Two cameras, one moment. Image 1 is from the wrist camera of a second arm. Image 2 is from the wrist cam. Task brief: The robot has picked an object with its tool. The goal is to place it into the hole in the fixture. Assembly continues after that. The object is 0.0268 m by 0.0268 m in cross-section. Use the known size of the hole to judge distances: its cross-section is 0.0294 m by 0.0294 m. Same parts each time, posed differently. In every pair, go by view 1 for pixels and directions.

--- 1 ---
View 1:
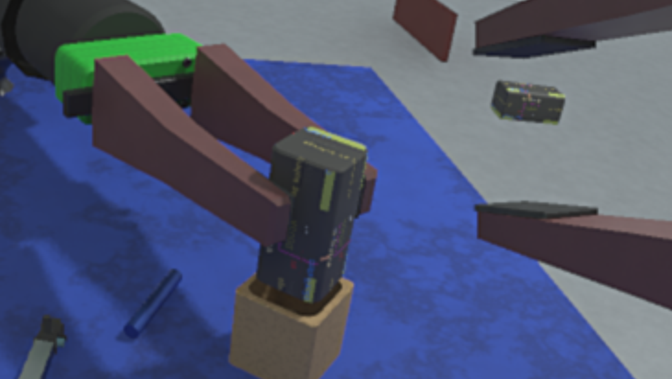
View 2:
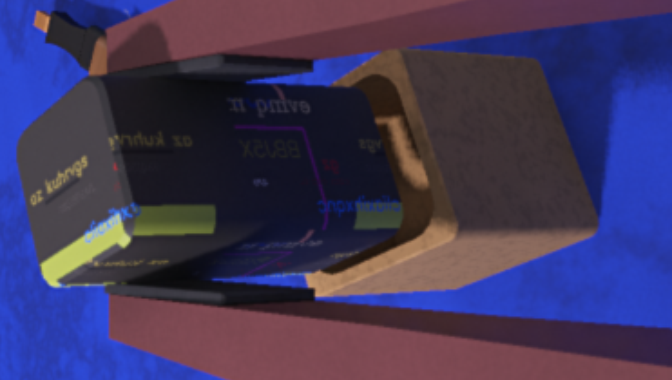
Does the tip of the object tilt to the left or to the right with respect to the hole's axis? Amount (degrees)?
0°
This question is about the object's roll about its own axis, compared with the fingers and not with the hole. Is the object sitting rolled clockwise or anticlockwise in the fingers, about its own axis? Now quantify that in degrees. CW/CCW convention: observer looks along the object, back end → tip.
anticlockwise, 21°
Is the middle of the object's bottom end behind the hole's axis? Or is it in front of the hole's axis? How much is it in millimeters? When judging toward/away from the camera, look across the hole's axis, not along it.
behind, 1 mm
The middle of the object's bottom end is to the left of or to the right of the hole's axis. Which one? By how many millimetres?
right, 1 mm
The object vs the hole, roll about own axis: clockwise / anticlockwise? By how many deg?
0°
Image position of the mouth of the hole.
[296, 286]
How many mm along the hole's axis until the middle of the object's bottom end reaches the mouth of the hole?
5 mm

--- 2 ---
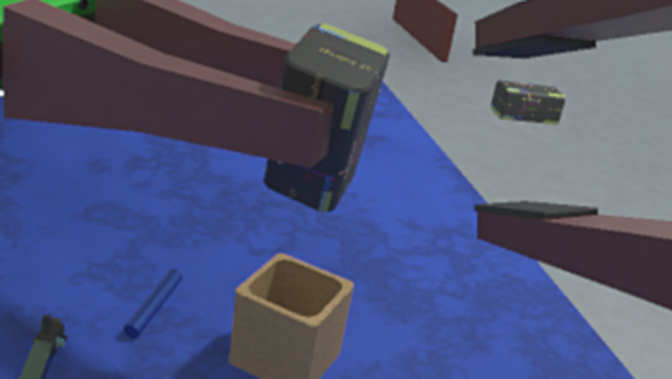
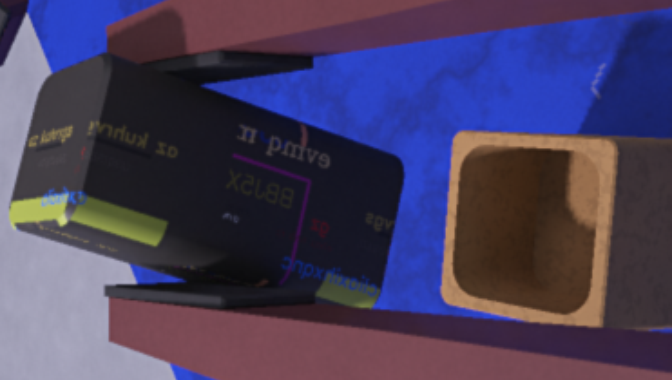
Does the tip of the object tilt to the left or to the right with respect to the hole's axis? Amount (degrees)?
left, 3°
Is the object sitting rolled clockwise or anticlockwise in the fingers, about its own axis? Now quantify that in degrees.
anticlockwise, 3°
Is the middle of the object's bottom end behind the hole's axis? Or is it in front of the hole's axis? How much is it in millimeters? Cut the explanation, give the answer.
behind, 2 mm
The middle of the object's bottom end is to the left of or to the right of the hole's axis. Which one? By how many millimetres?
left, 1 mm
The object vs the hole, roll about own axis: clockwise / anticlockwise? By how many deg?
anticlockwise, 7°
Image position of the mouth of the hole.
[296, 286]
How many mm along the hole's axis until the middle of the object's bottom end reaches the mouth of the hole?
45 mm

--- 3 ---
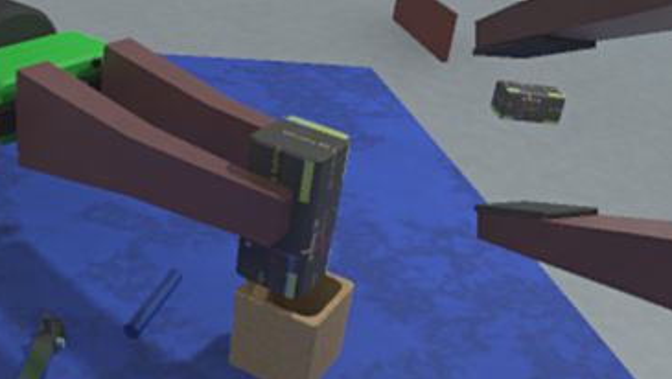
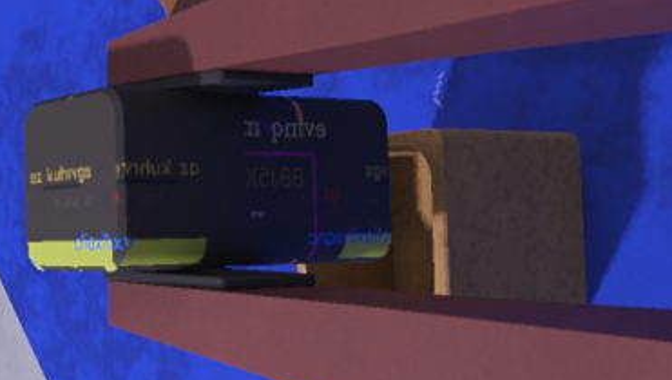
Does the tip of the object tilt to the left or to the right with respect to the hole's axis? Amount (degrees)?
0°
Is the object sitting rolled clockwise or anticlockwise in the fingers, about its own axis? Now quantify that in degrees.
anticlockwise, 2°
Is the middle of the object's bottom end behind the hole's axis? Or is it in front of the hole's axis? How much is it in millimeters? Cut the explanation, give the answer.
in front, 7 mm
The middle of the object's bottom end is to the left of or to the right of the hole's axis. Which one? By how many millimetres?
left, 6 mm
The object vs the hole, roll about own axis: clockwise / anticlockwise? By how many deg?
0°
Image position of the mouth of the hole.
[296, 286]
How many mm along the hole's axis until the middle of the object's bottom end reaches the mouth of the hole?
10 mm

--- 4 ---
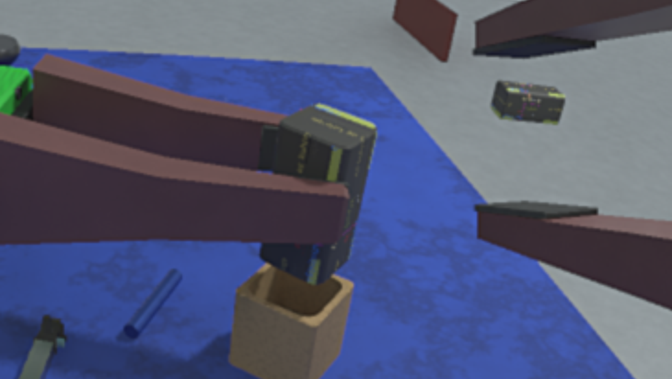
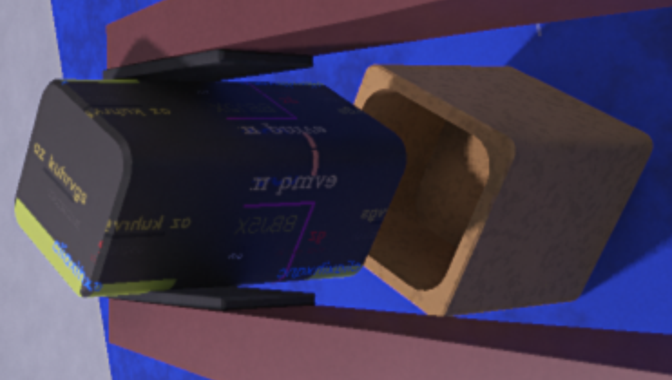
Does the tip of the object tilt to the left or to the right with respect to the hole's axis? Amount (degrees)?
left, 1°
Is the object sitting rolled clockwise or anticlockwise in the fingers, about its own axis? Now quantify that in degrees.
clockwise, 31°
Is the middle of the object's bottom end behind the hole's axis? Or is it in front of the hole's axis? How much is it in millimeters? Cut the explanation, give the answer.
in front, 2 mm
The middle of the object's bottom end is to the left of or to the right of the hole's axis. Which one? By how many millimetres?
right, 1 mm
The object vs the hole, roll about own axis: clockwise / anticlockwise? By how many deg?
clockwise, 2°
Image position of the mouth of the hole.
[296, 286]
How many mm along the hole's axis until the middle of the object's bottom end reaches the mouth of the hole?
15 mm

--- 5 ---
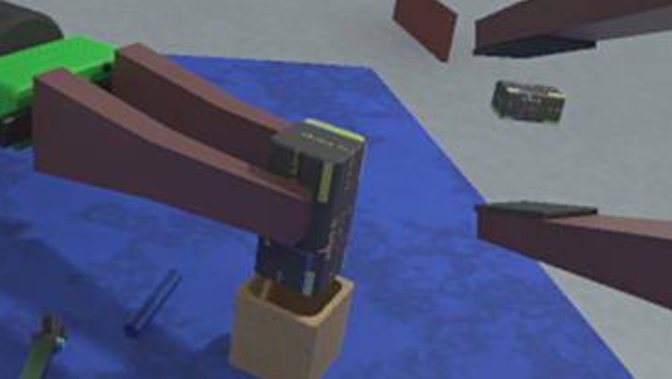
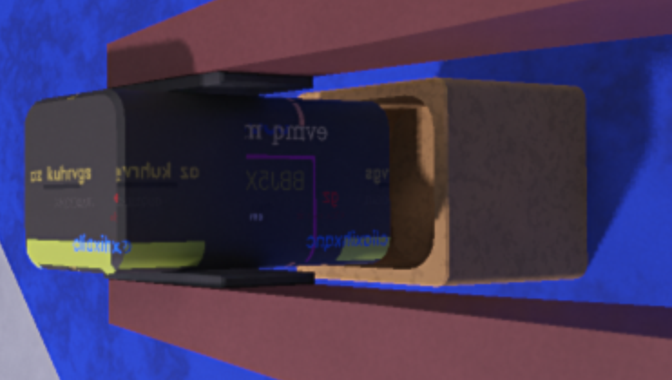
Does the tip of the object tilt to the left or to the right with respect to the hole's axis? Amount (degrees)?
0°
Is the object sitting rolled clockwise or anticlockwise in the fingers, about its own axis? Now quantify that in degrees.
0°
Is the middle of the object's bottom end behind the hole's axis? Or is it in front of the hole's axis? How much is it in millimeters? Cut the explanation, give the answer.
0 mm
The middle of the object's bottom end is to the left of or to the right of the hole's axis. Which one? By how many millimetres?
0 mm
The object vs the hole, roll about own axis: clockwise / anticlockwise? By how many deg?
0°
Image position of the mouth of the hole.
[296, 286]
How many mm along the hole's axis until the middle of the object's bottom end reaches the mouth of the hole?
8 mm
